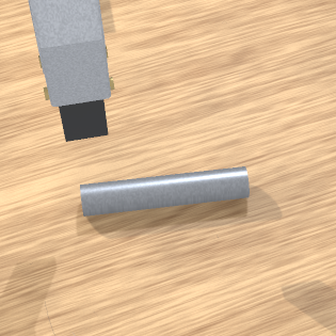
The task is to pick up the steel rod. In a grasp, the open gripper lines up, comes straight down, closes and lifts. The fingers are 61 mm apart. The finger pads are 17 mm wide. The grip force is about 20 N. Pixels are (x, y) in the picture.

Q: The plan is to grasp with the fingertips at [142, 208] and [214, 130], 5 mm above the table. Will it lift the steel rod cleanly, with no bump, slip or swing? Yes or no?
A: No
